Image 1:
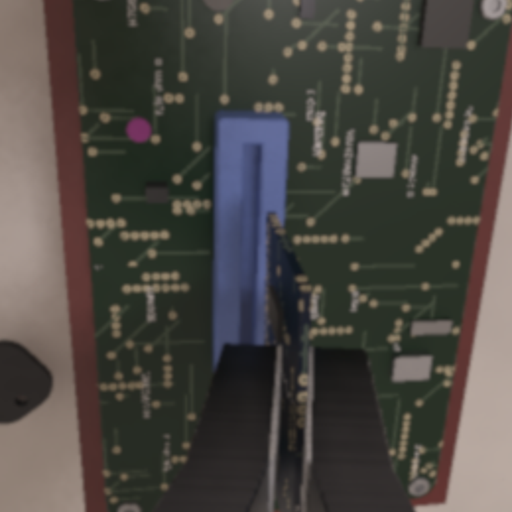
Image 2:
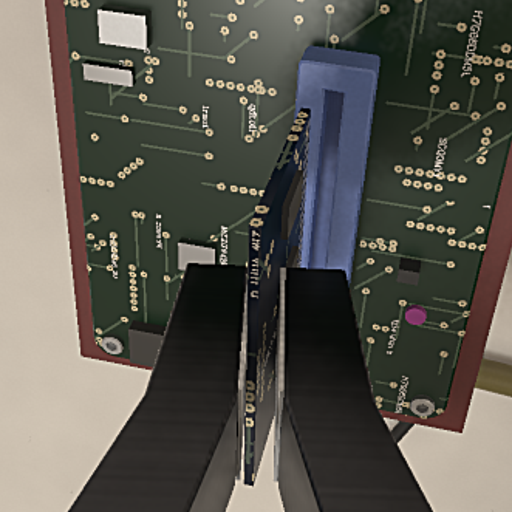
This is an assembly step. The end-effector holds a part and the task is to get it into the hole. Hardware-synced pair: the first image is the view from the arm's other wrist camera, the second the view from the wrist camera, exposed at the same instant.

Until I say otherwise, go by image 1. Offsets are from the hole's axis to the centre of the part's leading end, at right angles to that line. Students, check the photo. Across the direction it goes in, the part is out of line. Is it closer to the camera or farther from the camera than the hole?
Farther

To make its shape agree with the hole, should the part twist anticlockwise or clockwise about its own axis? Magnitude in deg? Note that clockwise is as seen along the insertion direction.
clockwise, 1.3°

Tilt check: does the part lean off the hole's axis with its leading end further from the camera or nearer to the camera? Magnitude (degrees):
0.0°
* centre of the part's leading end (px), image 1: (268, 332)
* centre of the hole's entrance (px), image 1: (249, 265)
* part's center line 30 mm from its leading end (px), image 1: (296, 422)
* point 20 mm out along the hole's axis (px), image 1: (263, 308)
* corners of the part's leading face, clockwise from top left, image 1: (266, 213), (275, 213), (270, 434), (262, 435)
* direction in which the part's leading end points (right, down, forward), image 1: [-0.20, -0.43, 0.88]
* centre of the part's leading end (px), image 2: (298, 235)
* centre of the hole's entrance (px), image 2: (321, 211)
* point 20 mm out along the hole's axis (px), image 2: (301, 273)
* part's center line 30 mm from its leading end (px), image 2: (257, 354)
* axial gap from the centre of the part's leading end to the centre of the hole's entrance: 18 mm
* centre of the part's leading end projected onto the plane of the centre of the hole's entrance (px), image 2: (316, 182)
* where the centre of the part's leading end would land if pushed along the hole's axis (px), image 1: (256, 292)
